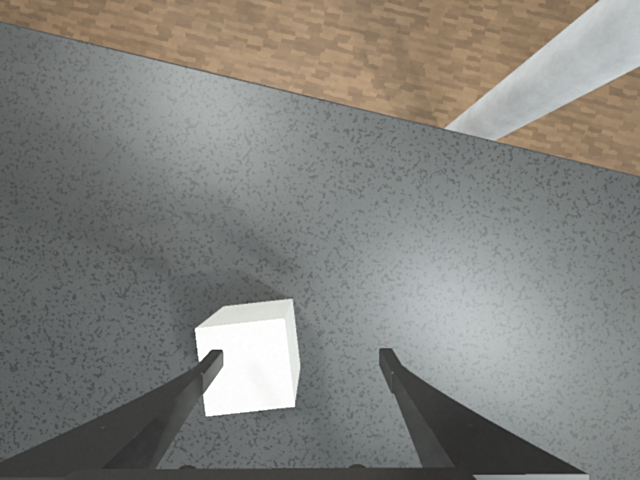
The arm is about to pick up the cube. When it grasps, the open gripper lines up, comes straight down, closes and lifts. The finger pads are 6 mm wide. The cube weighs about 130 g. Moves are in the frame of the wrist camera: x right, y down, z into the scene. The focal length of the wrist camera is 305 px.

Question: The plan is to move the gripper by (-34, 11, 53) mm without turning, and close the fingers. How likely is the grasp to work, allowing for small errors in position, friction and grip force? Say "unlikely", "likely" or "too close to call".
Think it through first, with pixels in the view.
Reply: Open fingertips: (198, 344) and (312, 343)
Their height above the table: 27 mm
Way in: clear.
The fingers overlap it by 26 mm from their tips.
Width at the pads: 52 mm
Once gripped, the pads press on it about 5° from head-on.
Weight: about 130 g
Center of mass: (254, 350), 5 mm horizontally from the middle of where it's gripped
The pads can hold that.
Answer: likely
